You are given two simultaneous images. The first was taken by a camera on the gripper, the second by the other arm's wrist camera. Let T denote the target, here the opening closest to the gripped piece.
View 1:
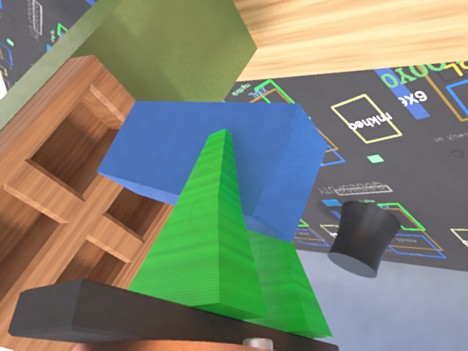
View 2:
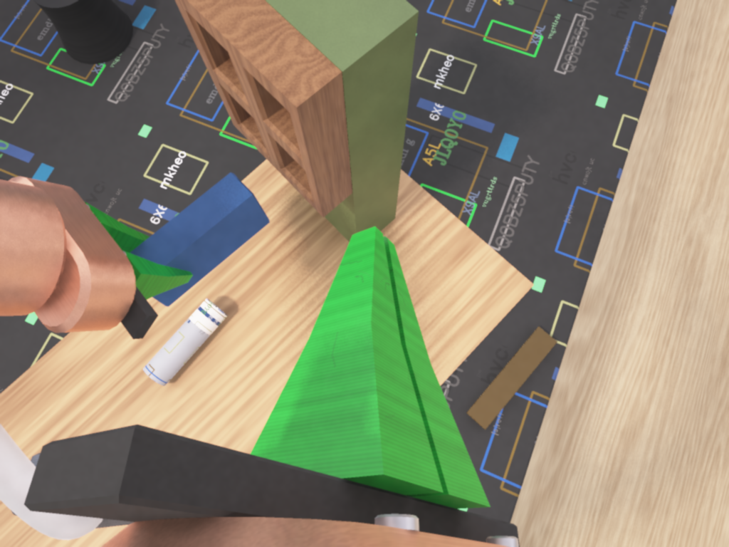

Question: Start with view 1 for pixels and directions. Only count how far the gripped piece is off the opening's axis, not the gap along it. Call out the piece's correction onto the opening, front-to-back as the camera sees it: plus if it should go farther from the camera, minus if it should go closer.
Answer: -6.4 mm
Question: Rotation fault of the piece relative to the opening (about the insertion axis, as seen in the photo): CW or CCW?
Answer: CCW
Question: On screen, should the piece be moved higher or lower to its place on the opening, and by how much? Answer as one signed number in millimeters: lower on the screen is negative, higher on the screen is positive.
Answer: -1.7 mm
